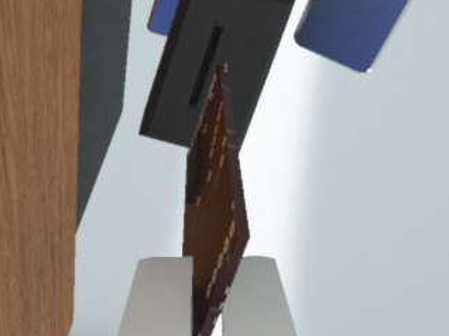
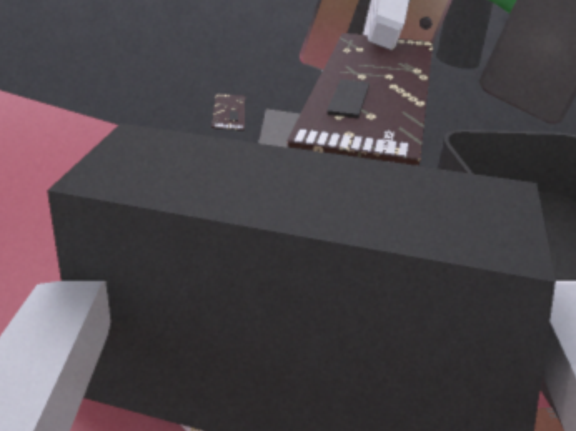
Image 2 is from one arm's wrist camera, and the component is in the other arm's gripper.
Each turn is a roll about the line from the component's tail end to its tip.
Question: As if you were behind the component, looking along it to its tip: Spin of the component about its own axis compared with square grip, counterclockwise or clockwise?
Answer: clockwise

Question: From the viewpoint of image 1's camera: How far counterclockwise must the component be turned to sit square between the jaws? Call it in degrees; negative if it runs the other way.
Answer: 18

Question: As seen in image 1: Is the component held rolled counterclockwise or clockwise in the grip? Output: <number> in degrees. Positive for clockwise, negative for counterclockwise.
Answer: 18
